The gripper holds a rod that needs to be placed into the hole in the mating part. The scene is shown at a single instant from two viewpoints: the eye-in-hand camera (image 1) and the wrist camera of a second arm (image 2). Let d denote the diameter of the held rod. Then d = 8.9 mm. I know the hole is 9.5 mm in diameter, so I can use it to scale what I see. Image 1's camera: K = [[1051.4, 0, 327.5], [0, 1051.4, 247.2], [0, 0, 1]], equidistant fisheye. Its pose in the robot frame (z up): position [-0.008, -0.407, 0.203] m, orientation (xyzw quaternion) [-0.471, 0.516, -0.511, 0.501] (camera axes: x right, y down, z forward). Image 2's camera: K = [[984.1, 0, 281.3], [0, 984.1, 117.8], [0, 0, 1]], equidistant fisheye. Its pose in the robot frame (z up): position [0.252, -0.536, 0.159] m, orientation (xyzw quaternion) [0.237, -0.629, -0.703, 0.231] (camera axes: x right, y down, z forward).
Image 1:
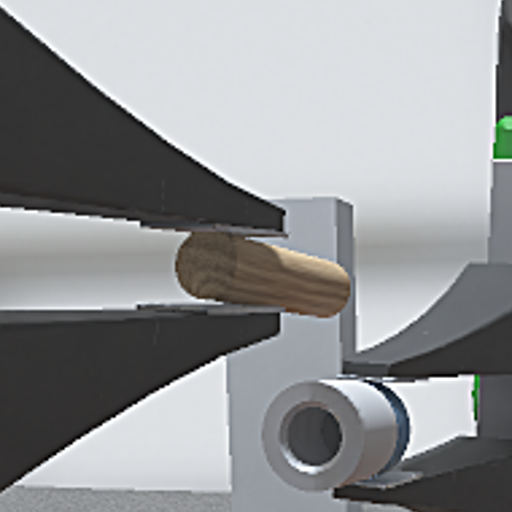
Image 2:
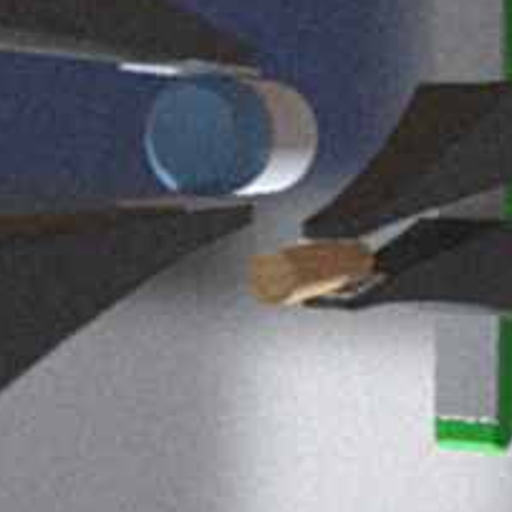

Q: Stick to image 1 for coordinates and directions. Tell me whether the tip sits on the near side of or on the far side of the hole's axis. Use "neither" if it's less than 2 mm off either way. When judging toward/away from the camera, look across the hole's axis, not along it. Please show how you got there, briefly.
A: Image 1: tip at (324, 289), hole at (311, 436)
Image 2: tip at (271, 278), hole at (266, 136)
Let g be the gap along the axis, d the offset away from image 1's camera, and s the offset downward in image 1
s ≈ -23.0 mm
In image 1 it looks -5.5 mm out along the axis: 0.42 g + 0.9 d + 0.15 s = -5.5
In image 2 it looks 1.1 mm out along the axis: 0.43 g - 0.9 d + 0.07 s = 1.1
Solving: g = 0.8 mm, d = -2.6 mm
Final answer: near side
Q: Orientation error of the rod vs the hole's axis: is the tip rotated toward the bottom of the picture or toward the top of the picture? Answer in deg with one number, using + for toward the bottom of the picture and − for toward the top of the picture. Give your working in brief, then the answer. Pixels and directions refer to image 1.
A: Tip at (324, 289)
30 mm back along its center line: (232, 269)
If it were straight, that would be at (231, 274)
The difference has a component of 5.2 px toward the top of the picture
At about 7.67 px/mm, that's 5.2 / 7.67 = 0.7 mm
Its back end leans asin(0.7 / 30) = 1° that way, so its tip points toward the bottom of the picture
Final answer: 1
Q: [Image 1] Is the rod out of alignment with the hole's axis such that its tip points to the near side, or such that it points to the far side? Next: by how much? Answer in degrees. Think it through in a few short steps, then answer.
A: Tip at (324, 289)
30 mm back along its center line: (232, 269)
If it were straight, that would be at (231, 274)
The difference has a component of 0.6 px to the near side
At about 6.75 px/mm, that's 0.6 / 6.75 = 0.1 mm
Its back end leans asin(0.1 / 30) = 0° that way
Final answer: 0°
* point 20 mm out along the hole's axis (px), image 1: (252, 445)
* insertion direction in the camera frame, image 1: [0.40, 0.10, 0.91]
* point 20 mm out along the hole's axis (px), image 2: (314, 136)
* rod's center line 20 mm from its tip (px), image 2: (318, 267)
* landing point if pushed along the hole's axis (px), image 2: (269, 279)
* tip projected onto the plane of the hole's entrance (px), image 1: (326, 289)
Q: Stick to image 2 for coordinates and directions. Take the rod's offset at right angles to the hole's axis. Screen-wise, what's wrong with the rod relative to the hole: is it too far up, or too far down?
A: It's too far down on the screen.
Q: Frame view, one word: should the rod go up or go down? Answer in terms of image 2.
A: up
